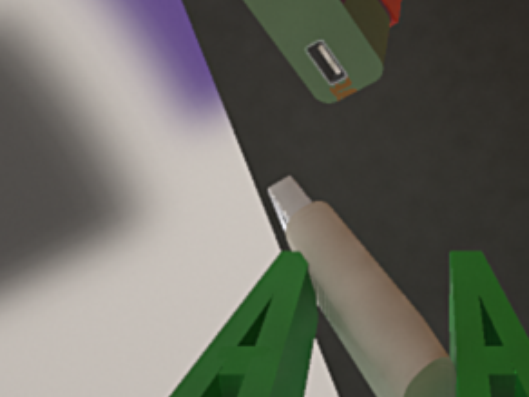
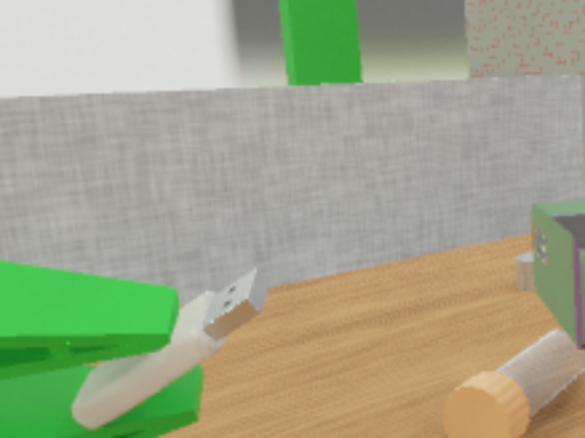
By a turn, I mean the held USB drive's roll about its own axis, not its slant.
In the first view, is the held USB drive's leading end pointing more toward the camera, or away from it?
Away

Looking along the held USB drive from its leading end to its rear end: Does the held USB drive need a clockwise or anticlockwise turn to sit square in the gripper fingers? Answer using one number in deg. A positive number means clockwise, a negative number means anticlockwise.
-14

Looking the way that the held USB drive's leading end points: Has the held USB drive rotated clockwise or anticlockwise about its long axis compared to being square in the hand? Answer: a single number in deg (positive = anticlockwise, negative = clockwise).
14

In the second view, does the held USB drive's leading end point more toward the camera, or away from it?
Toward

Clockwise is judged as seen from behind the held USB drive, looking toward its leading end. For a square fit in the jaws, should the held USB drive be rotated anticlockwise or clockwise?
Clockwise
